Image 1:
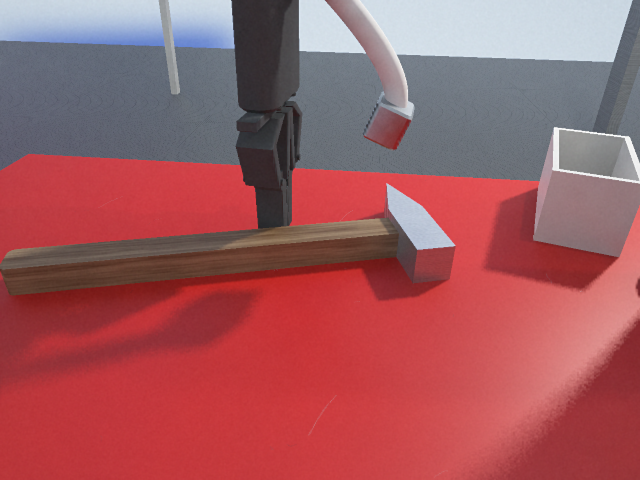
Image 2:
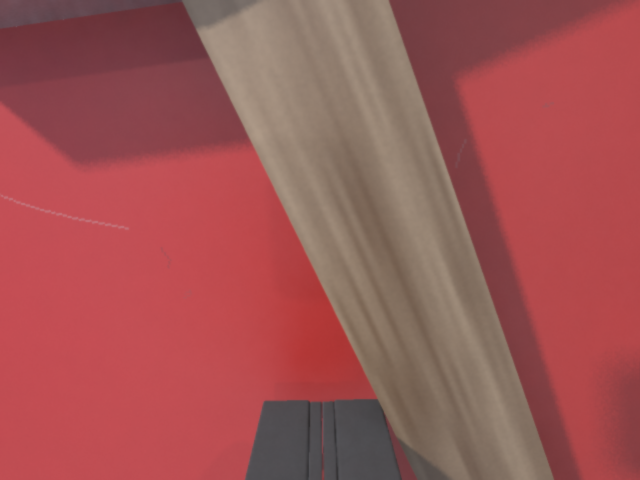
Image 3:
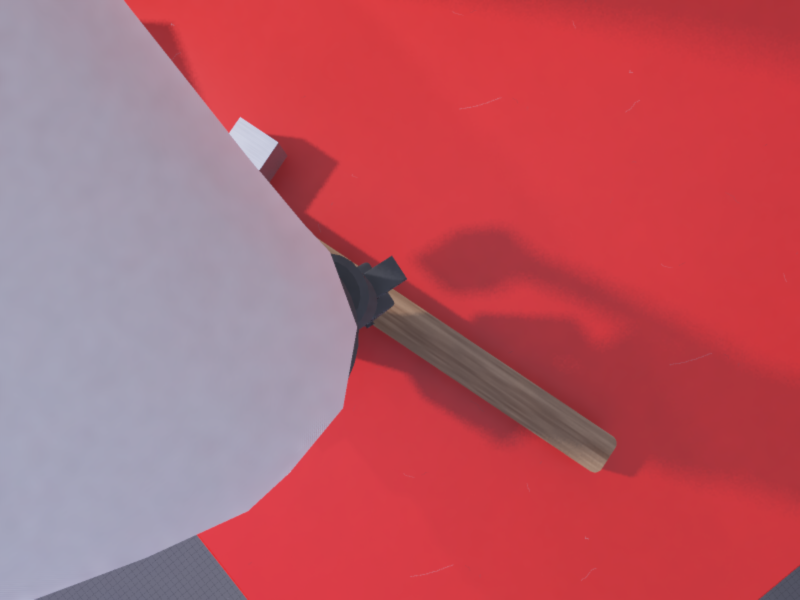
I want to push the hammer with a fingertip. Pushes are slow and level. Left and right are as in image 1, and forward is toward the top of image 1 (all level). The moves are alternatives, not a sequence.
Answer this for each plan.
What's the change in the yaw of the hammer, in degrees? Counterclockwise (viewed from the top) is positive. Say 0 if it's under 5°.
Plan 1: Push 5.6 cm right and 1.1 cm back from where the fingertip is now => 23
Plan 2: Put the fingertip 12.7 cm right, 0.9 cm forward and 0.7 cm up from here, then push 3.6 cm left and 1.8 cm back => 0
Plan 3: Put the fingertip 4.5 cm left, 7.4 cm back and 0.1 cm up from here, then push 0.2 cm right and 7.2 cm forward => -23
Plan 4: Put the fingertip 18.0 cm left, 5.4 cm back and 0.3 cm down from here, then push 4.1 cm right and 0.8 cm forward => 0
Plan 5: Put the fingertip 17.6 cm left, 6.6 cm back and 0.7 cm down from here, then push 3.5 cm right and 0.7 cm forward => 0
